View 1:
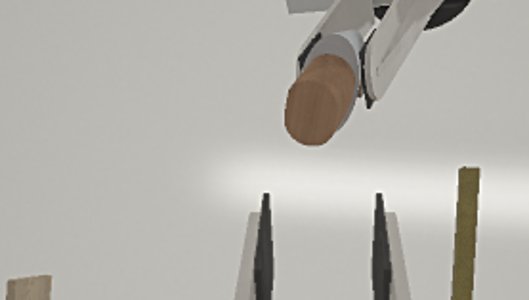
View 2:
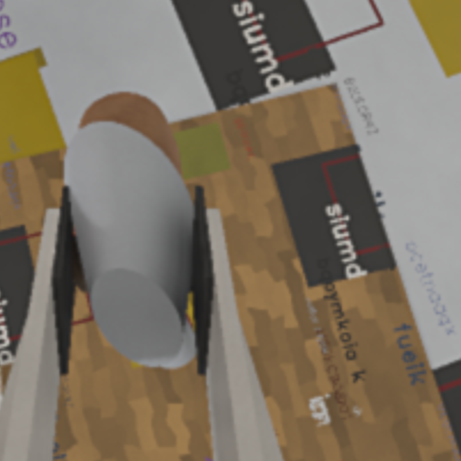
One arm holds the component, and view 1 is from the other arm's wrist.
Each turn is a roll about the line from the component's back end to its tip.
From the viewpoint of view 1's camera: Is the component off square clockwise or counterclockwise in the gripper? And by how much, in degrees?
Clockwise, 21.0 degrees
